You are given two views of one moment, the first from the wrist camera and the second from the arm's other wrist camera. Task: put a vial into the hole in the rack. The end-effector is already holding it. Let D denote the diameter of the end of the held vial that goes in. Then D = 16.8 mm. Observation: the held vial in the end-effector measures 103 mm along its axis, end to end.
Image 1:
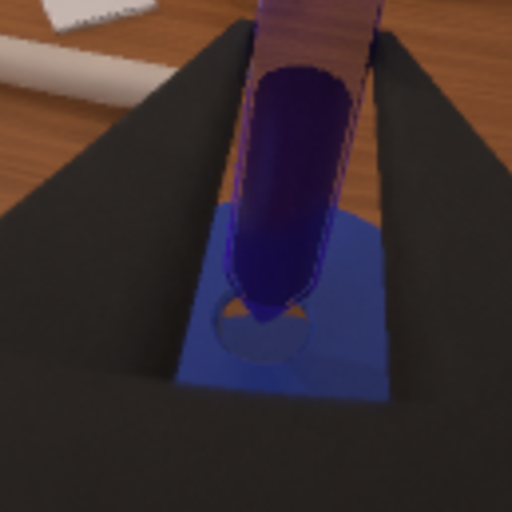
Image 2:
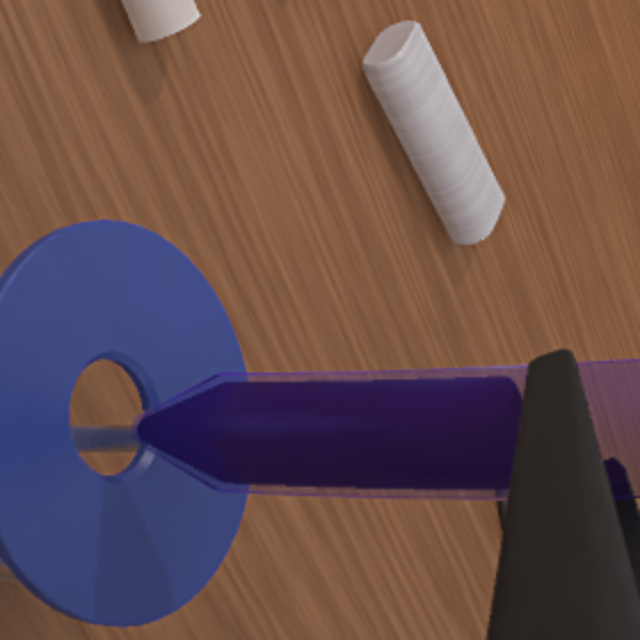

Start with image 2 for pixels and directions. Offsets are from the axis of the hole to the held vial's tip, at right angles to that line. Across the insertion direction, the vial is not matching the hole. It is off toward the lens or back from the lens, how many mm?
Toward the lens, 2.3 mm.
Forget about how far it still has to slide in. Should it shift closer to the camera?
No
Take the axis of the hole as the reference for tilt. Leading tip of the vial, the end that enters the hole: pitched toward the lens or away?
Toward the lens
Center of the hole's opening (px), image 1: [263, 320]
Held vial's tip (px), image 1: [262, 314]
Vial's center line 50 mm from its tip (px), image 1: [297, 130]
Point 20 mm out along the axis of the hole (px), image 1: [268, 260]
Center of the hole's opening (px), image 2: [116, 417]
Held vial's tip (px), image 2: [140, 429]
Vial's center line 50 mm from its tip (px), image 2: [454, 433]
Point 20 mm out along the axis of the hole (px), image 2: [221, 414]
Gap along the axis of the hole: 6.8 mm
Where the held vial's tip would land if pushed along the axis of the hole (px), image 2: [106, 430]
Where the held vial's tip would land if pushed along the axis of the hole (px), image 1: [261, 333]
